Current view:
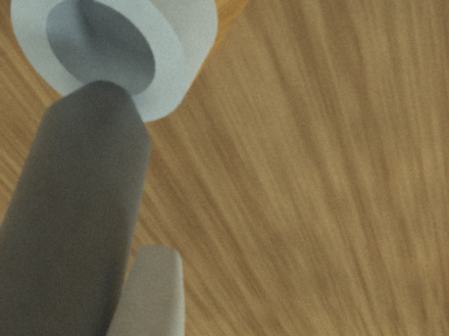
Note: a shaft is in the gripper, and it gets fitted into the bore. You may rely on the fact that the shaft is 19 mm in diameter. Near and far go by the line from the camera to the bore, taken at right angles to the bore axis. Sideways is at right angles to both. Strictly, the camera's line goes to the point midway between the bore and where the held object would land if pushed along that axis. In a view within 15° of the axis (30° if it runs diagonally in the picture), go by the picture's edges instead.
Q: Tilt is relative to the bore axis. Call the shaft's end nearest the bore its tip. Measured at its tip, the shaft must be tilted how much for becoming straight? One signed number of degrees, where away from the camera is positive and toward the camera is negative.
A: -11°
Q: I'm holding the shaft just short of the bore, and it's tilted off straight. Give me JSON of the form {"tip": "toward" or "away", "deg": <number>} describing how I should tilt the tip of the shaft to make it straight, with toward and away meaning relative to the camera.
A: {"tip": "toward", "deg": 11}
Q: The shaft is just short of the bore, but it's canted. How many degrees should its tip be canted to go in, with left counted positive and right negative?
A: -9°
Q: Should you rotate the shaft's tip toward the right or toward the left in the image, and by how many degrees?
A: Toward the right, 9°
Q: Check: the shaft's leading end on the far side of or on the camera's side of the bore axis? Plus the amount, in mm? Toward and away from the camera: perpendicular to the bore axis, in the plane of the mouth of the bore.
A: Far side, 9.3 mm
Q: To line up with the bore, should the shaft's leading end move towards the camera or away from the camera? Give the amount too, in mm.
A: Towards, 9.3 mm
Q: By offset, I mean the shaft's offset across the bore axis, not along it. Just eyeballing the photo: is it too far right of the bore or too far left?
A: It's too far right.
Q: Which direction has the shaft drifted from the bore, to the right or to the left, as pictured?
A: It has drifted to the right.
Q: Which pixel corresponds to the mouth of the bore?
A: (101, 50)
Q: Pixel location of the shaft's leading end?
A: (107, 103)
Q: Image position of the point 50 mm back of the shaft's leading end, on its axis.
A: (51, 297)
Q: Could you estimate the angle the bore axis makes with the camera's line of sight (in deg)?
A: 43 degrees
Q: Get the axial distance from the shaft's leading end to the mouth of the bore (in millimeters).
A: 1.4 mm
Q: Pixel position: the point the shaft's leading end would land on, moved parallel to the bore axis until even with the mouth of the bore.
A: (110, 99)
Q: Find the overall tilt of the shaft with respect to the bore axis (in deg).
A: 14 degrees
